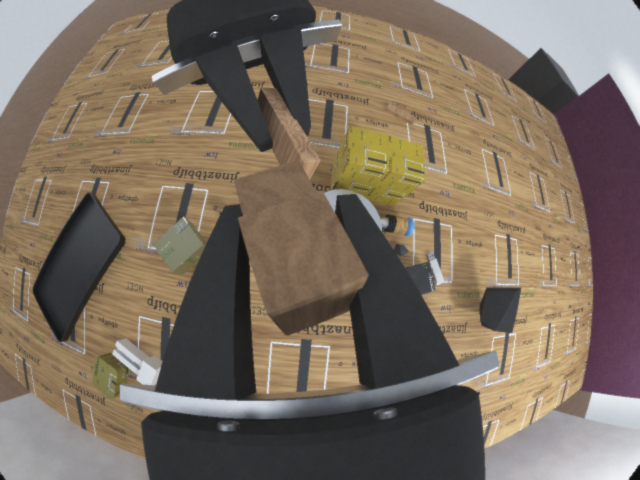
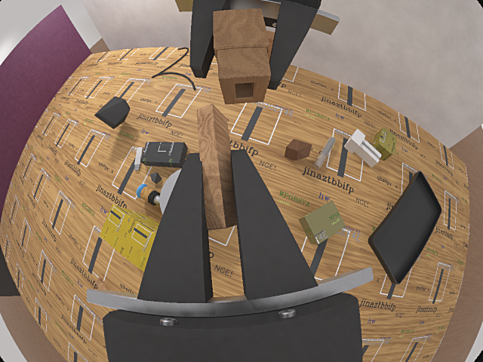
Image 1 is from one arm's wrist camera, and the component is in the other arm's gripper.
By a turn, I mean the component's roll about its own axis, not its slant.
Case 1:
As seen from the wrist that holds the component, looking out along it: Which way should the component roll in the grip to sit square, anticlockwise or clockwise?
clockwise
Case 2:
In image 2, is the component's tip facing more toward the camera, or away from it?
away
